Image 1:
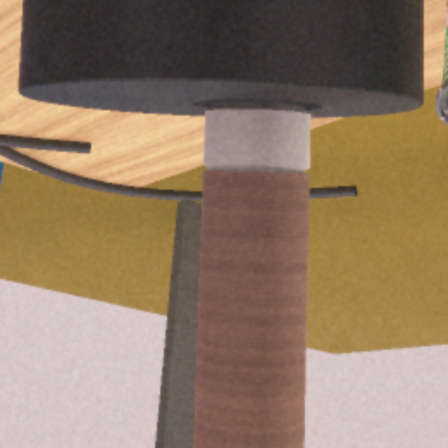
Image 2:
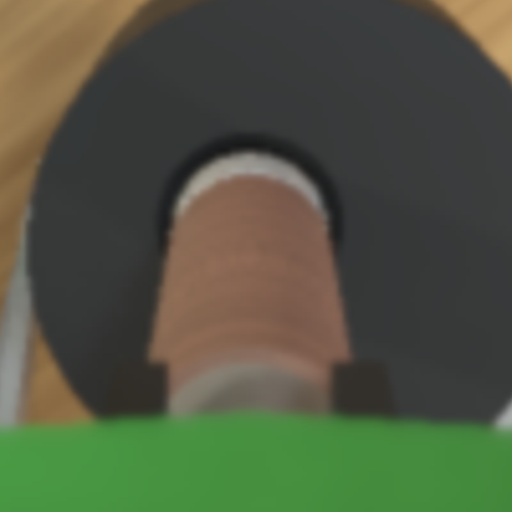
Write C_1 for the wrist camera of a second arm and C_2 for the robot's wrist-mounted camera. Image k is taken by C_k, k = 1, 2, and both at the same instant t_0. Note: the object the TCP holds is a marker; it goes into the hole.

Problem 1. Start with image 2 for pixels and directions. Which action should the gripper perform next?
It's lined up and straight, so push it straight in.
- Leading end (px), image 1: (257, 106)
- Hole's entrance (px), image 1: (257, 105)
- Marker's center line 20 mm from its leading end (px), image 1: (254, 250)
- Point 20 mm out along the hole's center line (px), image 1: (254, 249)
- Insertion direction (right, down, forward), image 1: [0.03, -0.99, 0.12]
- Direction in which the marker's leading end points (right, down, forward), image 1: [0.04, -0.99, 0.13]
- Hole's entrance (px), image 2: (250, 223)
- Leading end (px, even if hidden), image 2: (250, 224)
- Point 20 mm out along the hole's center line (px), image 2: (249, 279)
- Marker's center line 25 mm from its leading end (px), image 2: (249, 297)
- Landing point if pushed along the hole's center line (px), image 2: (250, 224)
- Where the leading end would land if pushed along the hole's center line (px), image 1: (257, 105)
